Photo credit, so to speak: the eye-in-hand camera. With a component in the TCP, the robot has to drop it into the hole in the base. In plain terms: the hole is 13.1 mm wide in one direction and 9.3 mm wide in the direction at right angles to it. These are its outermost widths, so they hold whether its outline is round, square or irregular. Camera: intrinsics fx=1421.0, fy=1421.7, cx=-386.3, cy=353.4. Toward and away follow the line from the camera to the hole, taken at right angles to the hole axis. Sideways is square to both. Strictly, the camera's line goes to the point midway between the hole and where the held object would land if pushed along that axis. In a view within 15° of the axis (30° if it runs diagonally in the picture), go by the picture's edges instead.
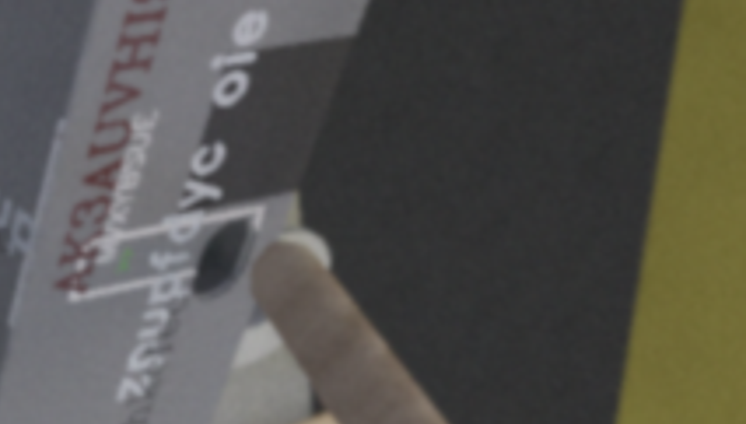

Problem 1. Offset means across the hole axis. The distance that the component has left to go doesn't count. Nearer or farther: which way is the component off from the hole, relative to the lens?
Nearer
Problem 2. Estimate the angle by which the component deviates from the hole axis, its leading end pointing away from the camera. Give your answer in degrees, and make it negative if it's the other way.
21
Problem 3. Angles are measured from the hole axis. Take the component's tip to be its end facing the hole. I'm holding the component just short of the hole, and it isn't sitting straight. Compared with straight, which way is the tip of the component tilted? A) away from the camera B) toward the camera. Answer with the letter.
A
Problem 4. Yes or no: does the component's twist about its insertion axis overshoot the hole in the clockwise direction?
Yes
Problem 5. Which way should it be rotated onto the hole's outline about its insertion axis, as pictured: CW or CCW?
CCW
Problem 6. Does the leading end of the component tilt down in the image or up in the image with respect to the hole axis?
up
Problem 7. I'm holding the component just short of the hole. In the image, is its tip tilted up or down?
Up
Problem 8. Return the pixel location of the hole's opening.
(223, 259)
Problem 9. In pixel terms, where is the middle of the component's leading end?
(270, 257)
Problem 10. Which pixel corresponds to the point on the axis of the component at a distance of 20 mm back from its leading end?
(331, 342)
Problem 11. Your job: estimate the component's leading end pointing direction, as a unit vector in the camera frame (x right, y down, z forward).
[0.02, -0.57, 0.82]
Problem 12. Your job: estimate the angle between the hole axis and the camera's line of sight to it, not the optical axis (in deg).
56
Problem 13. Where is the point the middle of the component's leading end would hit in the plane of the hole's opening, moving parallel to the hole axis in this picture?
(237, 234)
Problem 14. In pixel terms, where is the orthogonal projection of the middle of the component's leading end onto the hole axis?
(256, 283)
